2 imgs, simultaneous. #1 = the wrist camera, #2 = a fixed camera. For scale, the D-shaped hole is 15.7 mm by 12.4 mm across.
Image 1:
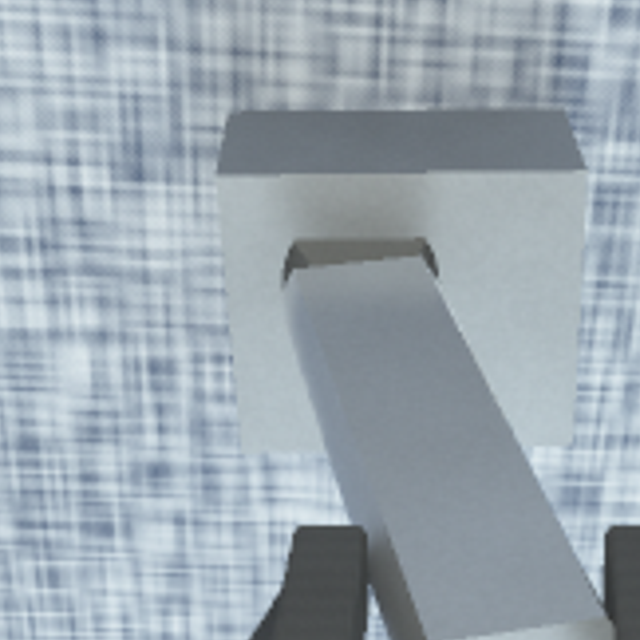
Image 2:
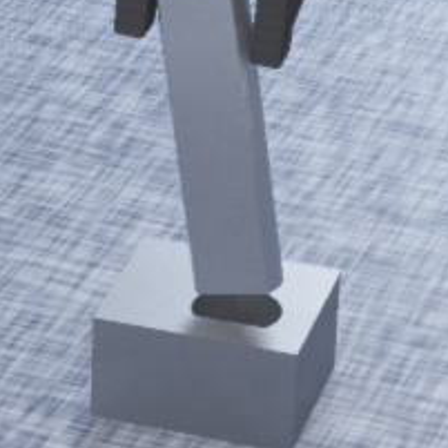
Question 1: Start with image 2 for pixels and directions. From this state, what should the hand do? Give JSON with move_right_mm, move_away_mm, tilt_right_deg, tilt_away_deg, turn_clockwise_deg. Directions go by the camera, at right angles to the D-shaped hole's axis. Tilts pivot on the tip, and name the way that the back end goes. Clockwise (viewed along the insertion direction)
{"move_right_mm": -0.2, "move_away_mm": 0.0, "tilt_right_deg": 9, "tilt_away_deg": -6, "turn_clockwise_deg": 1}
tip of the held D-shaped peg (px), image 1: (359, 303)
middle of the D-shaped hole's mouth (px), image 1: (361, 282)
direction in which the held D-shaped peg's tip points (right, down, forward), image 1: [-0.25, -0.62, 0.74]
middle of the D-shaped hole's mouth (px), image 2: (236, 309)
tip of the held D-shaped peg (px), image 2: (239, 283)
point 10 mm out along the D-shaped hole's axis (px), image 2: (239, 257)
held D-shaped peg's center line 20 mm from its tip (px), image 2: (225, 174)
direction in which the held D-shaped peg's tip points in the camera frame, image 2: [0.14, 0.93, 0.34]
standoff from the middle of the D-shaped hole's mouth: 5.1 mm
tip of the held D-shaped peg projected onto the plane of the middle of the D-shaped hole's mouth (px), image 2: (237, 309)
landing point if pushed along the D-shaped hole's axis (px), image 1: (359, 282)

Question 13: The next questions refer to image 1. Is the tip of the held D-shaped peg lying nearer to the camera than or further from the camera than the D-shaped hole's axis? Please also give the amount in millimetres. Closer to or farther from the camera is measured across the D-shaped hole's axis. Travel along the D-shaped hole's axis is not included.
0.0 mm
